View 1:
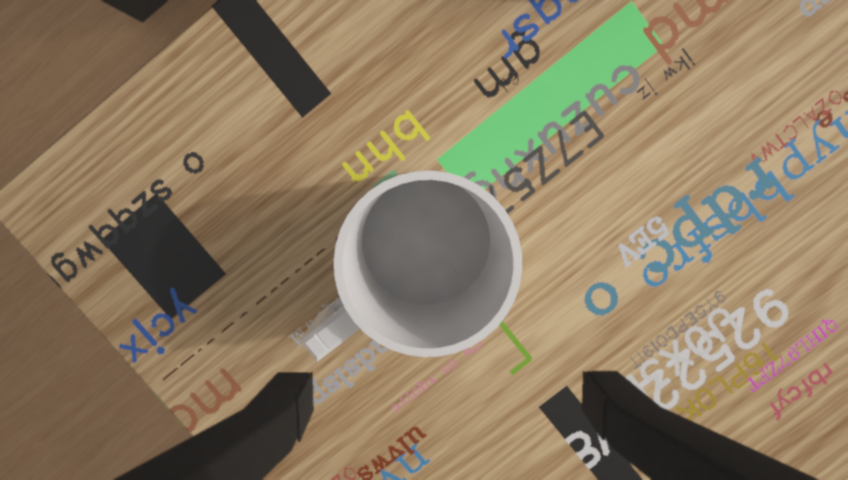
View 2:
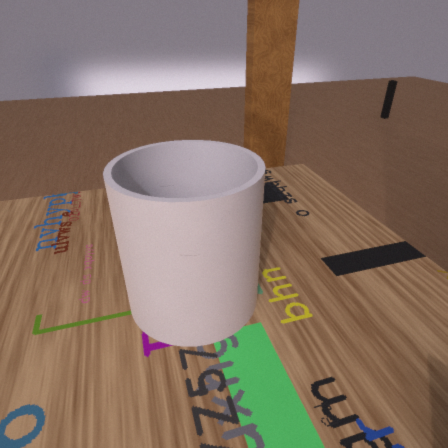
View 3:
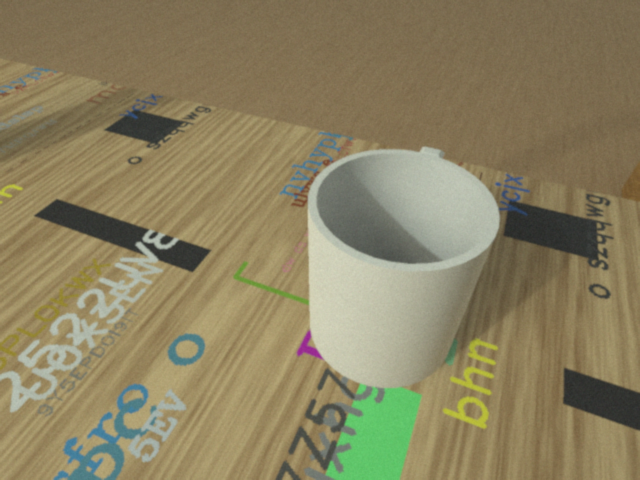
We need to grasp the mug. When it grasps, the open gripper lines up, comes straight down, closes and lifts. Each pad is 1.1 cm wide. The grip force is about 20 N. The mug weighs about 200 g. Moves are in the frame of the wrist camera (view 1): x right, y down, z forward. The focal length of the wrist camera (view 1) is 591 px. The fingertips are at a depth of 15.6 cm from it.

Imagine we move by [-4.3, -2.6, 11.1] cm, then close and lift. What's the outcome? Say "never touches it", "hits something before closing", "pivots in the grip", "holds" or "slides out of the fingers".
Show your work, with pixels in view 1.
Open fingertips: [265, 270] and [422, 269]
Their height above the table: 5.8 cm
Way in: clear.
The fingers overlap it by 2.7 cm from their tips.
Width at the pads: 0.4 cm
Once gripped, the pads press on it head-on.
Weight: about 200 g
Center of mass: [416, 257], 3.1 cm horizontally from the middle of where it's gripped
The pads can hold that.
Answer: holds
